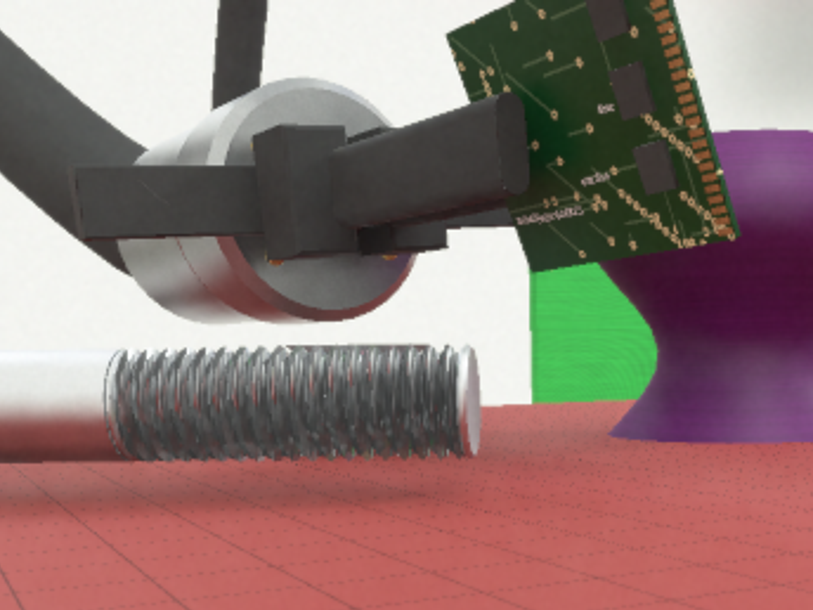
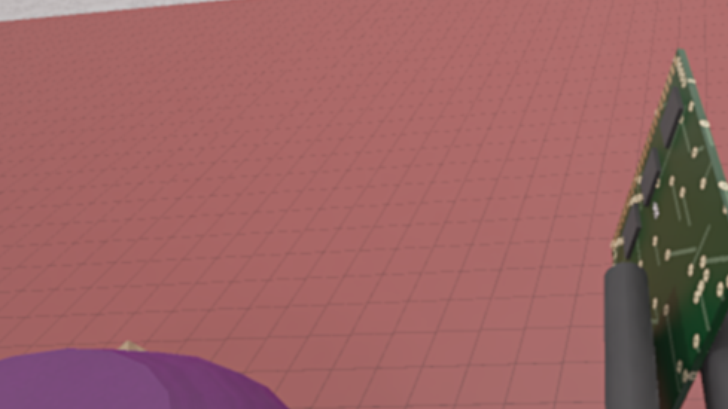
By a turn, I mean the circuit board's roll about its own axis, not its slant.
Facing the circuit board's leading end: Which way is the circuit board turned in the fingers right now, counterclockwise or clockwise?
counterclockwise

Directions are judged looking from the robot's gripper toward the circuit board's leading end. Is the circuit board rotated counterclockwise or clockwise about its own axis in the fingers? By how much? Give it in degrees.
clockwise, 18 deg
